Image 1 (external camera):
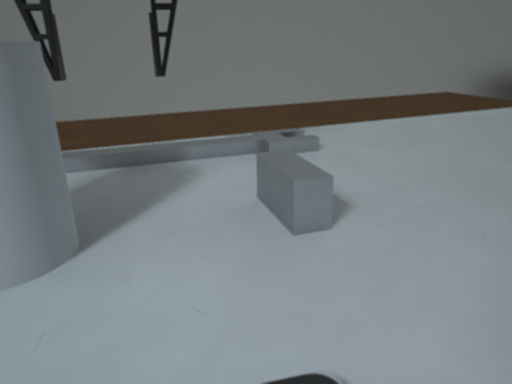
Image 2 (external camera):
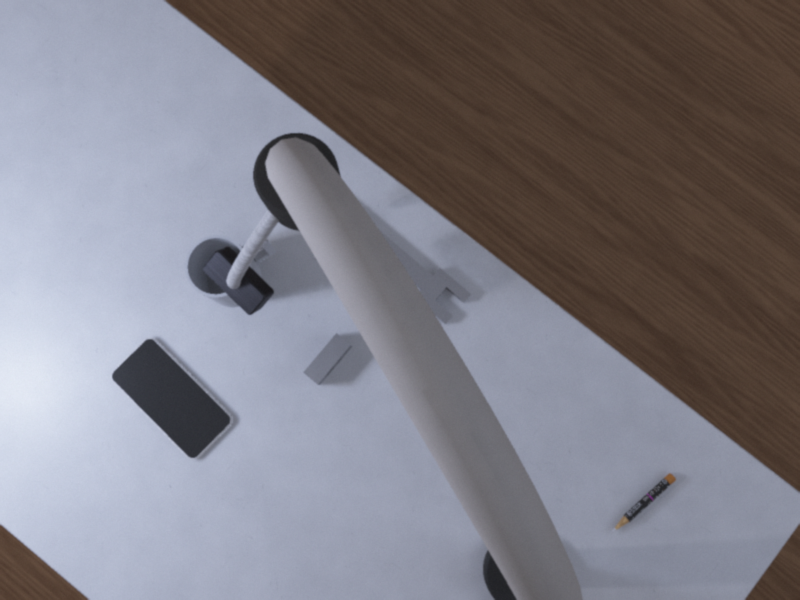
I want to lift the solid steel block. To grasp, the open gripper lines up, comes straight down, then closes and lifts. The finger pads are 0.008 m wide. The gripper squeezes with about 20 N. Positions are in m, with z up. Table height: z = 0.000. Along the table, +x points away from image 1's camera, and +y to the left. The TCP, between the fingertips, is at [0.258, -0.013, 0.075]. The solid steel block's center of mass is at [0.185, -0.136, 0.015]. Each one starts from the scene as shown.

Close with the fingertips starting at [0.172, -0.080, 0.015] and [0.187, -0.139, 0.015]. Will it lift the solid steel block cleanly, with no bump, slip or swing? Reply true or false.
false

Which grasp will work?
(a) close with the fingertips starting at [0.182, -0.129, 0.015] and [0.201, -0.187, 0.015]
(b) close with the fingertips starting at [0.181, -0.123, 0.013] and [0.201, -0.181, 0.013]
(b)

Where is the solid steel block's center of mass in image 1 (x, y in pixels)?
[290, 188]

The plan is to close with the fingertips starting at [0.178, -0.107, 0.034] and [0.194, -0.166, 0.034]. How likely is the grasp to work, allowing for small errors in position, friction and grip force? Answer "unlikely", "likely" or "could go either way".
unlikely

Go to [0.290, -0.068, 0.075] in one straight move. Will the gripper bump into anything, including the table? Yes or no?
No

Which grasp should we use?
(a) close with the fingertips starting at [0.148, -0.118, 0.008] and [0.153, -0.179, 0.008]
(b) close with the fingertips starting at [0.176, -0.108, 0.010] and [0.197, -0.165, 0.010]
(b)
